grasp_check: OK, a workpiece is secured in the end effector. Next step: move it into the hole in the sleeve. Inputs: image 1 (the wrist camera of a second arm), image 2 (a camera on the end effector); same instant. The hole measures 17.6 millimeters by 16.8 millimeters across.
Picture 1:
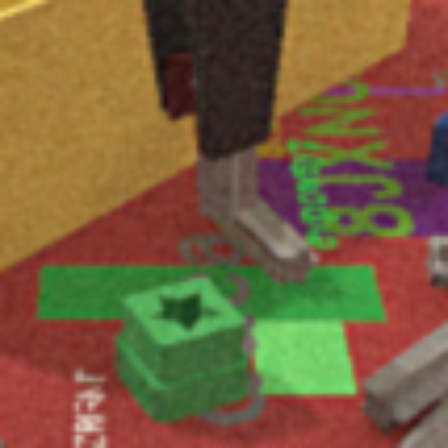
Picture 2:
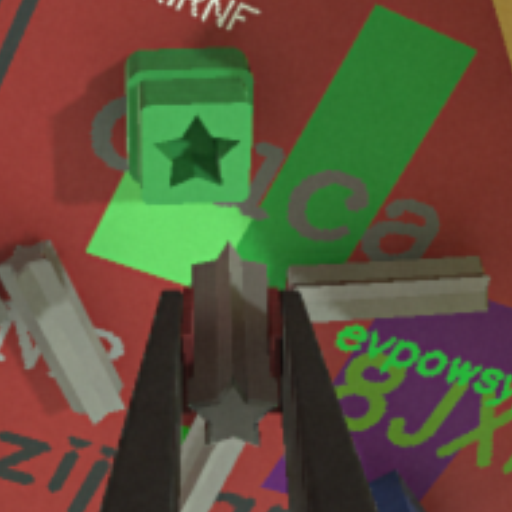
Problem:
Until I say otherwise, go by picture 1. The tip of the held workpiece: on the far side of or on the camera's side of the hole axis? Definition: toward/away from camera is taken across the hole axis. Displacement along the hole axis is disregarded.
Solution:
far side
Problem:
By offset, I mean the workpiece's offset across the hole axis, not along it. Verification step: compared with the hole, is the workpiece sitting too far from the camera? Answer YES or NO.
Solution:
YES
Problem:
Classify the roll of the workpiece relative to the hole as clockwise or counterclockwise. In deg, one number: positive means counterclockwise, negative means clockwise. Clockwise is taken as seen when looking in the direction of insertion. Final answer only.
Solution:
1
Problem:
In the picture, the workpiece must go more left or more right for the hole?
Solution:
More left
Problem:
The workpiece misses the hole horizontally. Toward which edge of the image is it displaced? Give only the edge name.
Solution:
right
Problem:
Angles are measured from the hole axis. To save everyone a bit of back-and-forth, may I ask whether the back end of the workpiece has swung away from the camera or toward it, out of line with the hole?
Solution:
Toward
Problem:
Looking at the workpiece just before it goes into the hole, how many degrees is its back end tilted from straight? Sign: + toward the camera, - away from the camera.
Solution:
+10°
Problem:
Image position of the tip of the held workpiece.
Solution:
(226, 207)
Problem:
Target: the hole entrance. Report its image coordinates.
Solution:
(183, 310)
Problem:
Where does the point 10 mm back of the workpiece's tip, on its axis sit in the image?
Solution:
(225, 173)
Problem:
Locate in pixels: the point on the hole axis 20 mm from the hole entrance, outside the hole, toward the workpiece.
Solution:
(186, 239)
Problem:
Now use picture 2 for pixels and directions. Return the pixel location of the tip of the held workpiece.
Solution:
(228, 273)
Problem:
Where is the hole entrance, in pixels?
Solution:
(196, 155)
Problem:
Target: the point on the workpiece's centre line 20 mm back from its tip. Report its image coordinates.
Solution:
(230, 326)
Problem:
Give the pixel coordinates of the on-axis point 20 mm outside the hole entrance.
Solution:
(207, 208)
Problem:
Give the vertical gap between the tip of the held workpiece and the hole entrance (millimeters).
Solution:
23.6
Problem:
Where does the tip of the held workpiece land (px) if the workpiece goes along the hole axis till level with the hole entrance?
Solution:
(214, 207)
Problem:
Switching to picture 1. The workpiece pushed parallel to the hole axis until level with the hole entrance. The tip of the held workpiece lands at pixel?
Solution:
(221, 289)
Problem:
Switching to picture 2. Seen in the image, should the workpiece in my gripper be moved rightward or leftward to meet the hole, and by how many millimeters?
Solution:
Leftward, 1.4 mm
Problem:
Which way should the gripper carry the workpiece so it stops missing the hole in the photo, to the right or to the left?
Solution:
It should carry it to the left.
